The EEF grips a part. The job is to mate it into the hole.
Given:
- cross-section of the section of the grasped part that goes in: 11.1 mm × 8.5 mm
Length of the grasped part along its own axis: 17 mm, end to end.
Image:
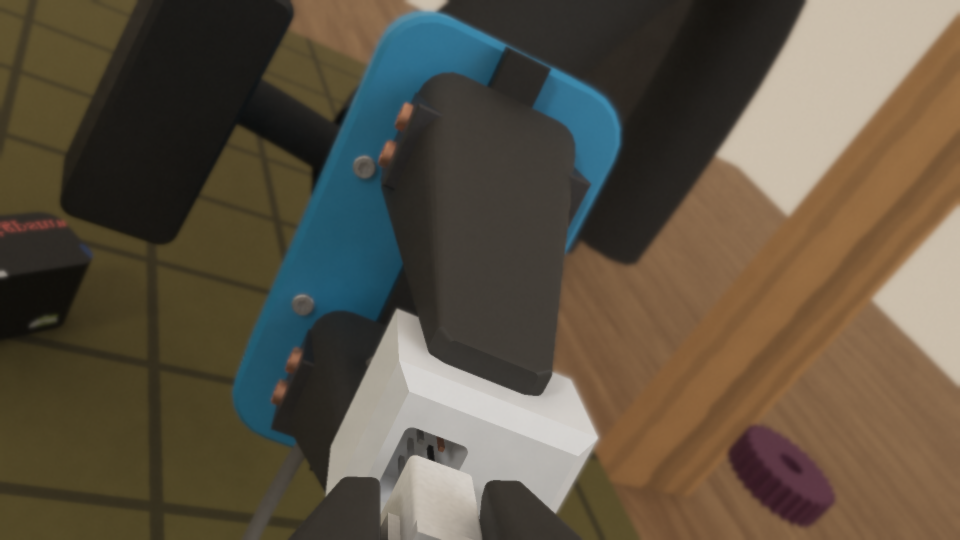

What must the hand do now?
It's lined up and straight, so push it straight in.
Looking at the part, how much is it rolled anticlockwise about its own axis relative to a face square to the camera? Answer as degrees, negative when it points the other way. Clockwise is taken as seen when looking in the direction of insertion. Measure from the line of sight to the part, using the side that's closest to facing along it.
-28.6
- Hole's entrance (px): (420, 473)
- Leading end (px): (424, 499)
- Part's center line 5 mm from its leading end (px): (426, 523)
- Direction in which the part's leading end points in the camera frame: [-0.11, -0.32, 0.94]
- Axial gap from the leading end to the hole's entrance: 6.3 mm
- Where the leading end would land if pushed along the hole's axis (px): (422, 472)
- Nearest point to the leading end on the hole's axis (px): (422, 500)
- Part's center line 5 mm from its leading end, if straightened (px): (426, 523)
